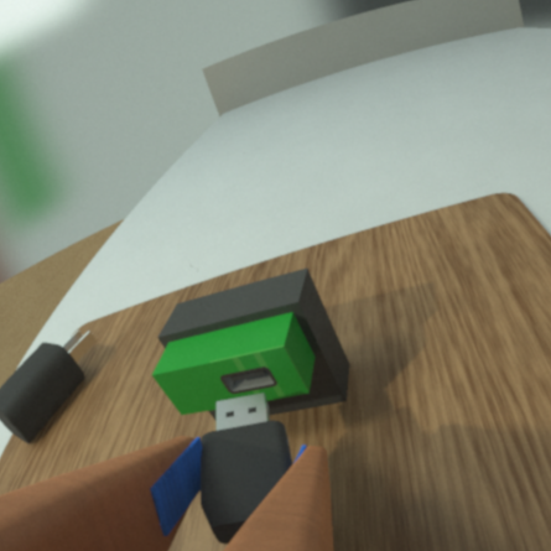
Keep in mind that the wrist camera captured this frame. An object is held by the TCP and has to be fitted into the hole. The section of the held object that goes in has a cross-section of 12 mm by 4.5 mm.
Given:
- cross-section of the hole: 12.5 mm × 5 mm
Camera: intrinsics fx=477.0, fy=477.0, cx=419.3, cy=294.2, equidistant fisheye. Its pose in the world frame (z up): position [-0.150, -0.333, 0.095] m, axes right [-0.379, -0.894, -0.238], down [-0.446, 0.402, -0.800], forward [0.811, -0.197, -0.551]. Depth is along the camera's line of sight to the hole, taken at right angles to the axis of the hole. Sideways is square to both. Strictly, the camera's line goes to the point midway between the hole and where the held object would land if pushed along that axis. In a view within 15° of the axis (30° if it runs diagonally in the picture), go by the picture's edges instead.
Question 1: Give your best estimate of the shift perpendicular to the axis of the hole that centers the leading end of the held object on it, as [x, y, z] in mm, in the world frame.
[0.1, 0.2, 0.2]
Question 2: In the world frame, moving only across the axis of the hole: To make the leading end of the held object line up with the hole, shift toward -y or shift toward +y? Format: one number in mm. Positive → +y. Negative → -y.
0.2
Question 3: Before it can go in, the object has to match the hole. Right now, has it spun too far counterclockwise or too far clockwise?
clockwise
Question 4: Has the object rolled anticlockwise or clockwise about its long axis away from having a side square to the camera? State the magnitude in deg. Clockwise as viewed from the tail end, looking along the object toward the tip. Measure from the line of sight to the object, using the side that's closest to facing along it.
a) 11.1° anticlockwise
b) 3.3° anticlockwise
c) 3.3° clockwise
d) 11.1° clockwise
a
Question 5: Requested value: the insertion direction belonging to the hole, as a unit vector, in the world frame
[0.94, -0.34, 0.00]
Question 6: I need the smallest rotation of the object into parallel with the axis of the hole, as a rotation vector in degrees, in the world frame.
[0, -1, -17]
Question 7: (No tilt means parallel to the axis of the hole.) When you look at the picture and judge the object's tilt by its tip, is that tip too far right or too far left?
The tip is too far left.
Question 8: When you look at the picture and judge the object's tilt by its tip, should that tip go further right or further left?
The tip should go further right.
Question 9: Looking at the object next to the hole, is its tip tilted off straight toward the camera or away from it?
Its tip is tilted off away from the camera.
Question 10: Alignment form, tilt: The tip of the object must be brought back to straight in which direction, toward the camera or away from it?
The tip must be brought back 11.8° toward the camera.
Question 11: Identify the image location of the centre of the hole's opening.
(248, 380)
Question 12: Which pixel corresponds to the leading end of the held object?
(242, 403)
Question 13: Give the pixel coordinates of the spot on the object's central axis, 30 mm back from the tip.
(250, 501)
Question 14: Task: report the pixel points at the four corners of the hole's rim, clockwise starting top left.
(222, 377), (265, 369), (274, 383), (231, 391)
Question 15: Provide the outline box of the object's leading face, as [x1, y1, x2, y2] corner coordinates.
[216, 392, 268, 415]
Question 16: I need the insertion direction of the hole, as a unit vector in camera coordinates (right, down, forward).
[-0.05, -0.56, 0.83]
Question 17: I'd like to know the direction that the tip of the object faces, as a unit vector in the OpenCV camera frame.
[-0.33, -0.45, 0.83]
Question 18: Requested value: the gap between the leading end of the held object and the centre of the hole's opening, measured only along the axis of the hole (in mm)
7.8 mm
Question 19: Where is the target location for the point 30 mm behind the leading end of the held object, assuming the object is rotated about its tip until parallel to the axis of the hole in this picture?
(213, 511)
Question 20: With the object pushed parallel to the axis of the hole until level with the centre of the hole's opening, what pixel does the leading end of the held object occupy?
(249, 381)
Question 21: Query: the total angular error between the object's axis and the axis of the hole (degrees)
17.0°
